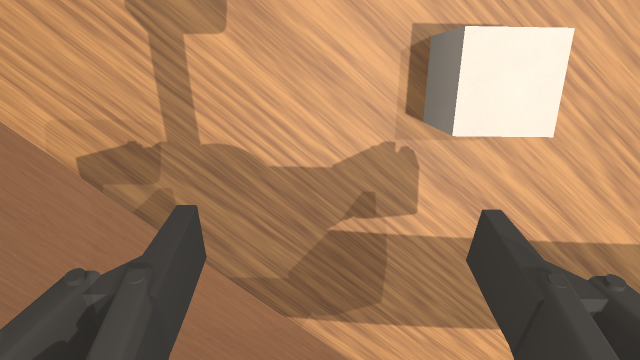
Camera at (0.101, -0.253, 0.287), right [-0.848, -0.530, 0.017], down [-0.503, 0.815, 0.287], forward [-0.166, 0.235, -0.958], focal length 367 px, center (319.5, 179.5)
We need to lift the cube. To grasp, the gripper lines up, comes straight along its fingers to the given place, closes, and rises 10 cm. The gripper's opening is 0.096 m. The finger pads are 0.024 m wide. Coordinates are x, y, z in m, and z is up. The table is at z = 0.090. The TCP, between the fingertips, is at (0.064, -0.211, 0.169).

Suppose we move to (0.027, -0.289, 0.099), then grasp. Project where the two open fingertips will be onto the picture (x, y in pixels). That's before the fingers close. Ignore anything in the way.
(381, 87) and (570, 92)

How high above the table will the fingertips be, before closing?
0.009 m

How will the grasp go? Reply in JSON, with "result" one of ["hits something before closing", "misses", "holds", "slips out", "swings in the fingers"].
{"result": "holds"}

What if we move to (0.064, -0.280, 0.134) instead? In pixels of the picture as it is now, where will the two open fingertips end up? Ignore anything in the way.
(306, 59) and (545, 65)

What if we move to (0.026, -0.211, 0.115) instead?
(301, 223) and (487, 226)

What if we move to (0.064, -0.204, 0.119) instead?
(225, 199) and (422, 203)

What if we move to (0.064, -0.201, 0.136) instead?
(213, 218) and (429, 221)
